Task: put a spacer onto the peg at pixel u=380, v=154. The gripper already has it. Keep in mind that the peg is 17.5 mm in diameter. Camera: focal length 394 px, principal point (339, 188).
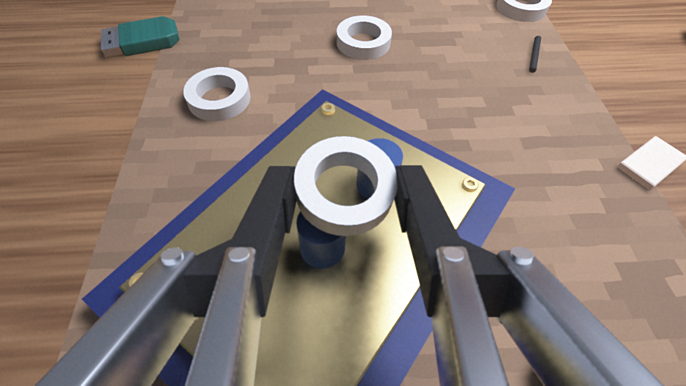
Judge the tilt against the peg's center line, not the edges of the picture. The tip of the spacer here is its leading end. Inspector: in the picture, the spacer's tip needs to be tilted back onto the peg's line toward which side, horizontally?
Right
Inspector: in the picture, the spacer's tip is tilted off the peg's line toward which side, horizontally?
Left
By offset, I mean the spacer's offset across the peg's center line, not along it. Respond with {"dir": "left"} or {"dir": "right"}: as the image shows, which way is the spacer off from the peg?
{"dir": "left"}
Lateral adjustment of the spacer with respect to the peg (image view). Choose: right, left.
Right
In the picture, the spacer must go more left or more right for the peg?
More right
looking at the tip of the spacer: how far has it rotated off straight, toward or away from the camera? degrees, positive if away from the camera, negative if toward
+4°
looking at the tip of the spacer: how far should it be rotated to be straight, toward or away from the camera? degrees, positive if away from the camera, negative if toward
-4°
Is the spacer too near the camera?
Yes
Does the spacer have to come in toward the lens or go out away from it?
out
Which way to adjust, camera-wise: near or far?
Far.
